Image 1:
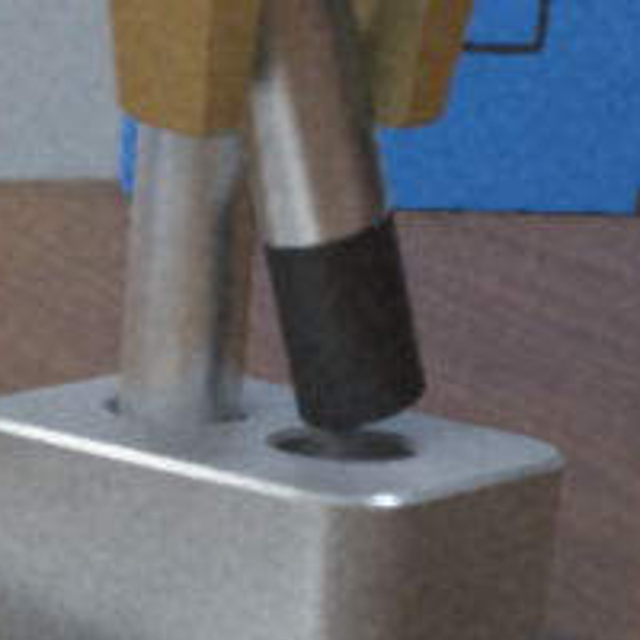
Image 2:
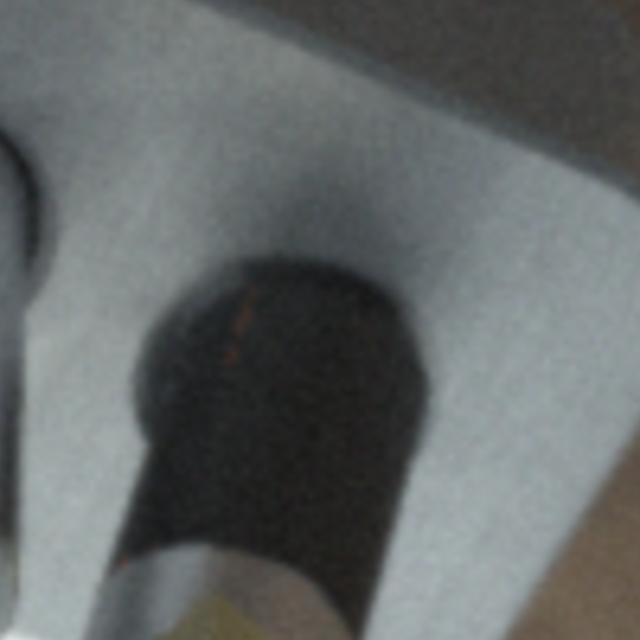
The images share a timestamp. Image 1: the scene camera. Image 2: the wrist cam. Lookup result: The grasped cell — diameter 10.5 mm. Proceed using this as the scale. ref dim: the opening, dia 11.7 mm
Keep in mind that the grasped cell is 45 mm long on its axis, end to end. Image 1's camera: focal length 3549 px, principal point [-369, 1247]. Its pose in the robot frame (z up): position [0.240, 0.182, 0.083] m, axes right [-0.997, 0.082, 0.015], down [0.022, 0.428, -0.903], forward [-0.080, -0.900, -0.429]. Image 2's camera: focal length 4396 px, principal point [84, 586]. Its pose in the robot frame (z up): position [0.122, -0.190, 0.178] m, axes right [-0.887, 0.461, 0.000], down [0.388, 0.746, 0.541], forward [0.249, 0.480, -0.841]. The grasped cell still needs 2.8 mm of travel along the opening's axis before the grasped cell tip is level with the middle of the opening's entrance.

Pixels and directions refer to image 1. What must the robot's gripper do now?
Tilt the grasped cell's tail end 16 deg right and 10 deg farther from the camera, pivoting on its tip. Shift the grasped cell 1 mm left and 2 mm closer to the camera. Then slide it straight in.
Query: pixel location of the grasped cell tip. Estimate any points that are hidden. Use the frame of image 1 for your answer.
[363, 405]
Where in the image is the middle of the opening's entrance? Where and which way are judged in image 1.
[345, 444]
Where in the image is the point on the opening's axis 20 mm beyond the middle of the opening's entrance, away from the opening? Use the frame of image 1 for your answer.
[371, 192]
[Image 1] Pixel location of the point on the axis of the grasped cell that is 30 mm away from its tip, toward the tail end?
[291, 46]
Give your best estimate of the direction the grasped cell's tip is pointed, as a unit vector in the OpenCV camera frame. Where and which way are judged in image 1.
[0.29, 0.81, 0.51]
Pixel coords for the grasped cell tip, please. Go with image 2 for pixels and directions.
[306, 372]
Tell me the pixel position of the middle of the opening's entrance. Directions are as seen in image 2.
[287, 388]
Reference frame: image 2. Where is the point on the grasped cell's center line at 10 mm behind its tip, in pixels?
[254, 540]
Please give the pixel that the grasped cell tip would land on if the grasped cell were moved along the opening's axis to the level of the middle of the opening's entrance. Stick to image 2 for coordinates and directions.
[303, 339]
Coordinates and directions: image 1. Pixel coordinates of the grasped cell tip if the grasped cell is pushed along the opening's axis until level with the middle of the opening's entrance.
[359, 439]
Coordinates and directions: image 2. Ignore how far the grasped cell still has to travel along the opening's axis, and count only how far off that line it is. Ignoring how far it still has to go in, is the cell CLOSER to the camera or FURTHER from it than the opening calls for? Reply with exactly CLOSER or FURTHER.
CLOSER
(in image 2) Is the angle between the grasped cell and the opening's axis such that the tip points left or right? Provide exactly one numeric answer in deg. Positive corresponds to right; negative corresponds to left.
15
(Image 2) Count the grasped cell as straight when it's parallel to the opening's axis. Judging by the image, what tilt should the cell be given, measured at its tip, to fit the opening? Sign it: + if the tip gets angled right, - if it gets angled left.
-15°
